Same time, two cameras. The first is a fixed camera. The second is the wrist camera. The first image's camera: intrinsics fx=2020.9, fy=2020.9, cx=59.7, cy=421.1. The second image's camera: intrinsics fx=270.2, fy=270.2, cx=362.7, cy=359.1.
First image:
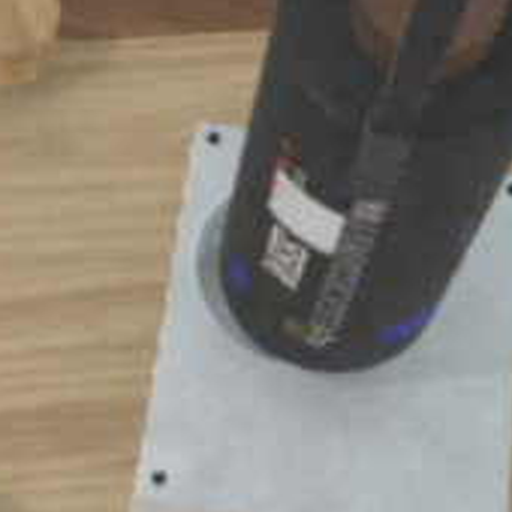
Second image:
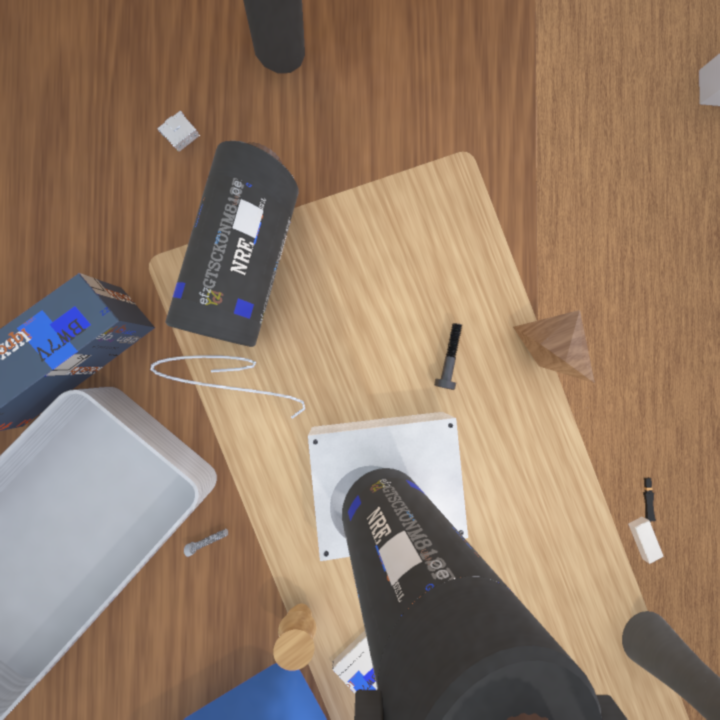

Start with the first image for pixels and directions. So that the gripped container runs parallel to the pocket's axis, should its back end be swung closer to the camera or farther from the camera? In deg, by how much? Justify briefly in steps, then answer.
If it were straight, the gripped container would be seen about 32° from end-on
It's seen about 25° from end-on
Its back end leans 32 - 25 = 7° closer to the camera, so its leading end points farther from the camera
=> 7 degrees farther
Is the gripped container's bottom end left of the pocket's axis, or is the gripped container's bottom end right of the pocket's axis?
Right
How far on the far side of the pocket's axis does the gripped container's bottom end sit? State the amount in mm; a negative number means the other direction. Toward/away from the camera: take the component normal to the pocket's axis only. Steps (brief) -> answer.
The first image: leading end at [329, 270], pocket at [308, 268]
The second image: leading end at [382, 508], pocket at [369, 505]
Let g be the gap along the axis, d the offset away from the first image's camera, and s the offset to the right in the first image
s ≈ 5.8 mm
In the first image it looks 1.3 mm out along the axis: 0.53 g + 0.85 d - 0.01 s = 1.3
In the second image it looks 3.9 mm out along the axis: 0.47 g - 0.23 d - 0.85 s = 3.9
Solving: g = 15.0 mm, d = -7.8 mm
=> -7.8
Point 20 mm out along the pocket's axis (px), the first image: [320, 233]
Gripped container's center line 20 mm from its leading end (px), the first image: [340, 241]
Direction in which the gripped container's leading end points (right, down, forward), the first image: [-0.02, 0.33, 0.94]
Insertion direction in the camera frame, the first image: [-0.05, 0.43, 0.90]
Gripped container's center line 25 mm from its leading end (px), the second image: [392, 528]
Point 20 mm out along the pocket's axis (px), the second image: [372, 519]
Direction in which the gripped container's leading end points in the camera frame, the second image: [-0.20, 0.02, 0.98]
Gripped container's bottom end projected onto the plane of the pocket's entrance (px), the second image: [379, 498]
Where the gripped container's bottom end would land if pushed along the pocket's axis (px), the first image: [320, 296]
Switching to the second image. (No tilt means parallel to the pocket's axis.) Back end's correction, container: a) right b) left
b
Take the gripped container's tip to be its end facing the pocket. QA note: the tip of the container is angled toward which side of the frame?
Left
